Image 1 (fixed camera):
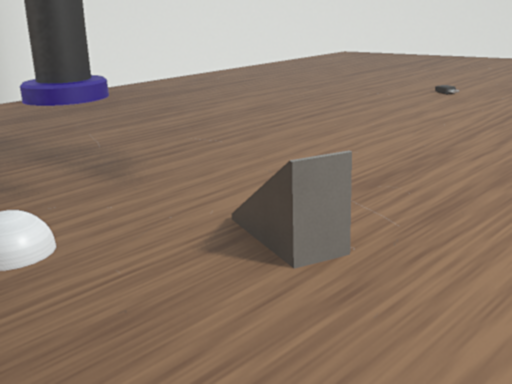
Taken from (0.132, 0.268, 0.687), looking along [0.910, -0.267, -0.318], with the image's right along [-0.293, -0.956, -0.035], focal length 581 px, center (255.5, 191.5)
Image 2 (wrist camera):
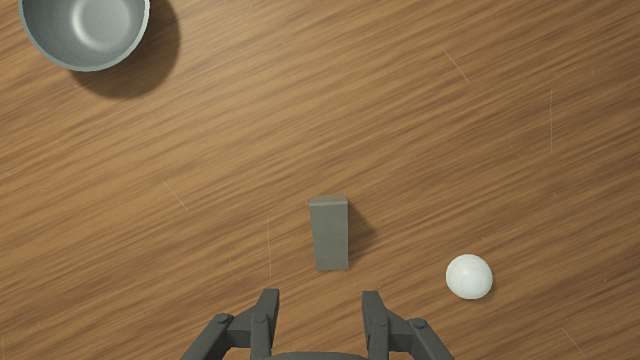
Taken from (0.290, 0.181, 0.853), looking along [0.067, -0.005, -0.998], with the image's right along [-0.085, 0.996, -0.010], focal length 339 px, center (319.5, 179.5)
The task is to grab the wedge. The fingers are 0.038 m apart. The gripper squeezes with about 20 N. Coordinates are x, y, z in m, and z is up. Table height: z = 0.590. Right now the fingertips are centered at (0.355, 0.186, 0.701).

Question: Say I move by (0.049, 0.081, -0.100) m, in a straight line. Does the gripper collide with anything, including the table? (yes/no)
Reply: no
